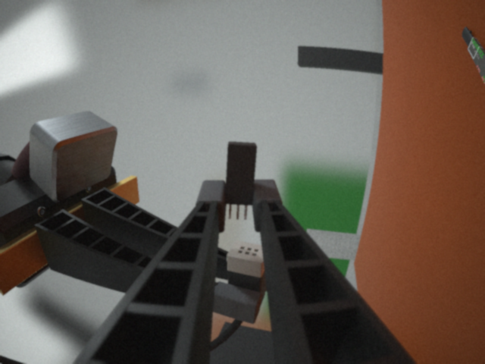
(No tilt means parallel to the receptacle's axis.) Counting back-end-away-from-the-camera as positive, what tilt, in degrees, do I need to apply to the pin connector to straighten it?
-4 degrees

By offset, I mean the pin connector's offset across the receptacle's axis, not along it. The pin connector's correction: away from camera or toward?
Toward the camera.

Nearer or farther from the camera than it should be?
farther

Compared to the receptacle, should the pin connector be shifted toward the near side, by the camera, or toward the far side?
Toward the near side, 1.4 mm.

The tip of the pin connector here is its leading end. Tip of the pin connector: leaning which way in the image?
Left

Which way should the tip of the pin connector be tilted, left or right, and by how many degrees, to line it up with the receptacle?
Right, 3 degrees

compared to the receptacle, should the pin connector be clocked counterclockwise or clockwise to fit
clockwise

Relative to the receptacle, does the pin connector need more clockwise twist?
Yes.

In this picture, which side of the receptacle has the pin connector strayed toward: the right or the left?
It has strayed toward the left.

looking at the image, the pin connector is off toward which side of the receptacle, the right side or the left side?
the left side
